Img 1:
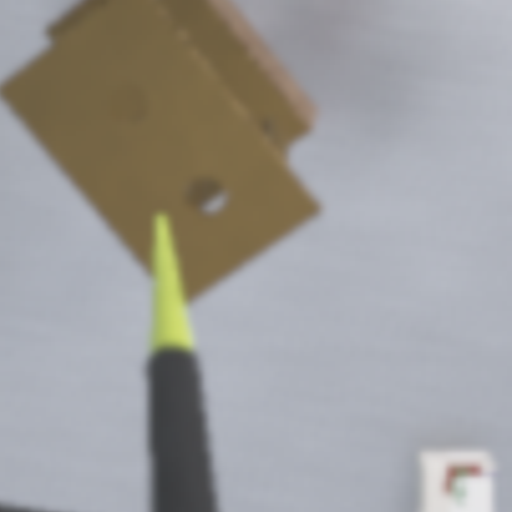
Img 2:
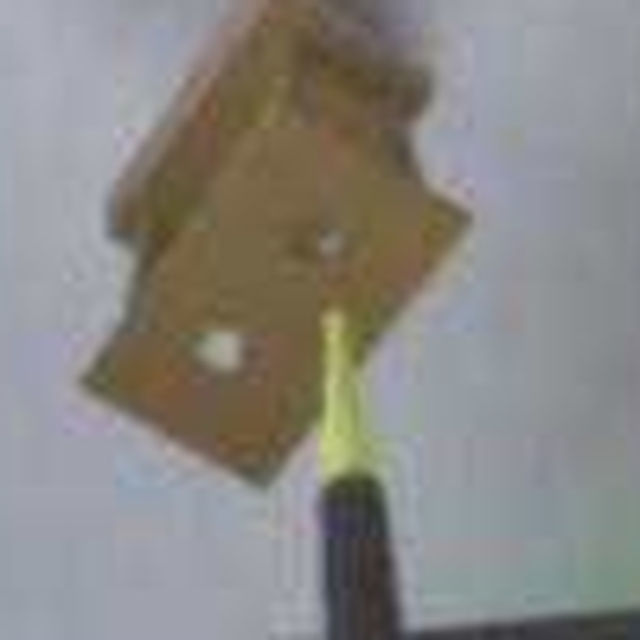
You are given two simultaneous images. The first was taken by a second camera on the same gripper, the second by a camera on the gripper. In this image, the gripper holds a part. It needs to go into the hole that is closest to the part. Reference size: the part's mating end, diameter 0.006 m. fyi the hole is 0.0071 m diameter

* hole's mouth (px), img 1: x=204, y=196
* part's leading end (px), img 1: x=161, y=219
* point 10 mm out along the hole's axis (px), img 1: x=202, y=215
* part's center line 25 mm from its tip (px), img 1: x=165, y=278
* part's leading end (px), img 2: x=335, y=310
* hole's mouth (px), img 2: x=310, y=239
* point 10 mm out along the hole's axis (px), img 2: x=313, y=270
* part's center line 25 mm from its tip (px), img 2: x=342, y=387
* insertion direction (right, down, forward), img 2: [-0.03, -0.36, 0.93]
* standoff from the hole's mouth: 0.93 cm
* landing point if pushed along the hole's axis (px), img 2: x=332, y=280
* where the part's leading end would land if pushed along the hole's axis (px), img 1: x=165, y=201
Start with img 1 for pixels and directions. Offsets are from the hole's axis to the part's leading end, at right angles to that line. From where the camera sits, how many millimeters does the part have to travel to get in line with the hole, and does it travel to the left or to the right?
6.6 mm, to the right
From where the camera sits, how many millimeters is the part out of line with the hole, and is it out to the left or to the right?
6.6 mm, to the left
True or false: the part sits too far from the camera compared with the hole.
True
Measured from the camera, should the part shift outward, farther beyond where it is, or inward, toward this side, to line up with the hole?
Inward
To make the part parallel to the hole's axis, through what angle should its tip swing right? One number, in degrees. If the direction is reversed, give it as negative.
6
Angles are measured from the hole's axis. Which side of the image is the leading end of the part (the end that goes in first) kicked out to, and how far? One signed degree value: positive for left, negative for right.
6°
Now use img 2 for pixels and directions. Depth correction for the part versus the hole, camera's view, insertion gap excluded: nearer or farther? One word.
nearer
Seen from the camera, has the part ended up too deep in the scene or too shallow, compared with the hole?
Too deep
